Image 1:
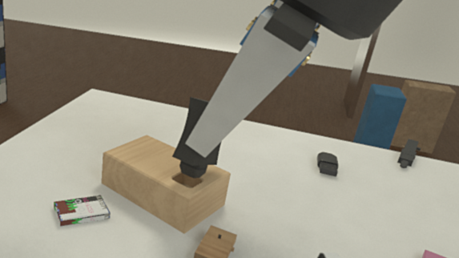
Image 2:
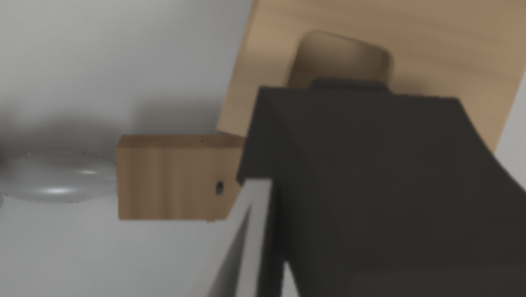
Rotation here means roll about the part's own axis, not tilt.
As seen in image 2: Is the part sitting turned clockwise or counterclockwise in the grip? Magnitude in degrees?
clockwise, 16.7°
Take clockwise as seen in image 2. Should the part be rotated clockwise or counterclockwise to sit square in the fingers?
counterclockwise
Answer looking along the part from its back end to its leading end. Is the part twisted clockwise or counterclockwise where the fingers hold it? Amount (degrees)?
clockwise, 16.7°
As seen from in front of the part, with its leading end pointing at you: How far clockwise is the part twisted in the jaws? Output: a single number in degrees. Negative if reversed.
-16.7
